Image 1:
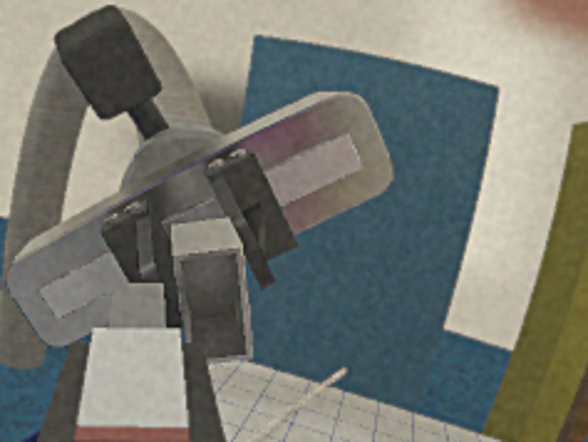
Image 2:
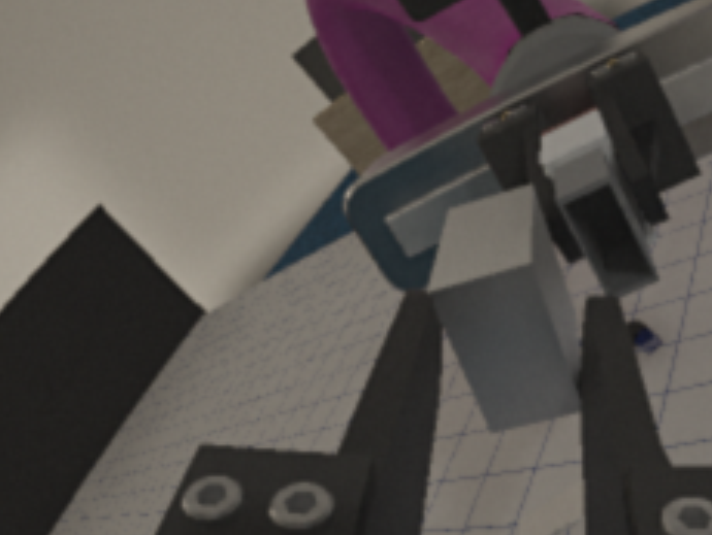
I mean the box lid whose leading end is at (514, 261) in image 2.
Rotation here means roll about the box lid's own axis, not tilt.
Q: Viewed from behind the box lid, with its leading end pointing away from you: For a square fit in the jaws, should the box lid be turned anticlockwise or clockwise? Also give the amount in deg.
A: Clockwise, 20 degrees
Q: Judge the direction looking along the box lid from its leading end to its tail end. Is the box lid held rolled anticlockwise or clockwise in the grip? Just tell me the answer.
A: Clockwise
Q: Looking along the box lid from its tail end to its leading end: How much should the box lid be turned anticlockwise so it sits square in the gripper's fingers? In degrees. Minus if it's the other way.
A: -20
